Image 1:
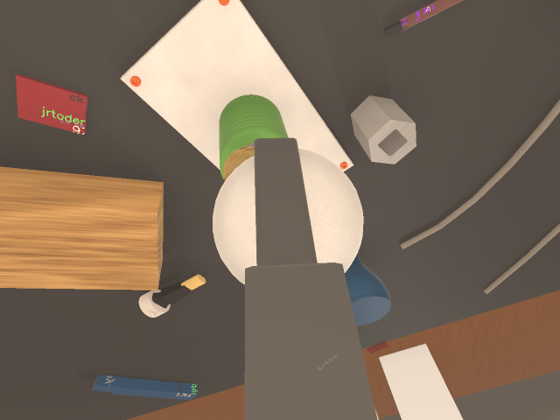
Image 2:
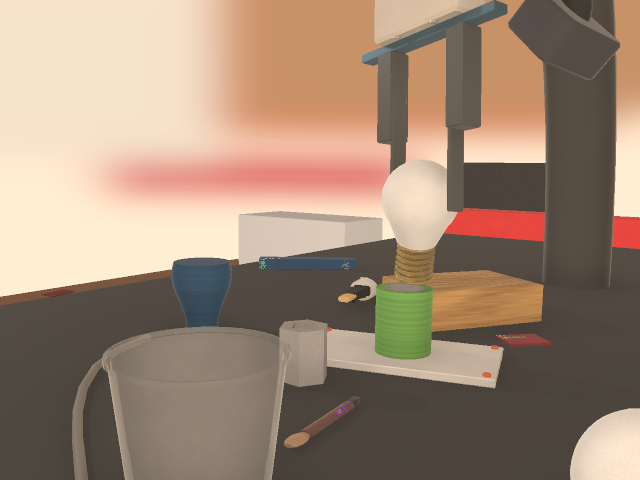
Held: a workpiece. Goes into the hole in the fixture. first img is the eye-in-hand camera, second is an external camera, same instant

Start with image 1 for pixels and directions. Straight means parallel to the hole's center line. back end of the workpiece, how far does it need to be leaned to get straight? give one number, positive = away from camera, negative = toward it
+15°
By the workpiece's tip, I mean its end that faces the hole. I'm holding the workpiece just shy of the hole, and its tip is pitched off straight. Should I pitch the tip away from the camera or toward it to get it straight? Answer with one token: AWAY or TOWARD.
TOWARD
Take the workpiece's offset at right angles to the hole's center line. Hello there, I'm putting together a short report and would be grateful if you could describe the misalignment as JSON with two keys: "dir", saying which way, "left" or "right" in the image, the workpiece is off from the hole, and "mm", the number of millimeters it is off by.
{"dir": "left", "mm": 4.9}
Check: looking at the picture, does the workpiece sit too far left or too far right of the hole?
Too far left
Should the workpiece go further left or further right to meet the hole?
right
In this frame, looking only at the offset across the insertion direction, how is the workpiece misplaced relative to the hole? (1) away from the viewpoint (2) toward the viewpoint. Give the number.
2
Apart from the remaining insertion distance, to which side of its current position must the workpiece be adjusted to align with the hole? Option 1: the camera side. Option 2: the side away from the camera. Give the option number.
2
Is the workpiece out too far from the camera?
No
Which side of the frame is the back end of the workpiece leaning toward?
Right
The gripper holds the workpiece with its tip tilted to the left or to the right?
The tip is tilted to the left.
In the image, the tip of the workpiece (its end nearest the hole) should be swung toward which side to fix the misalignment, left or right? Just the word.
right
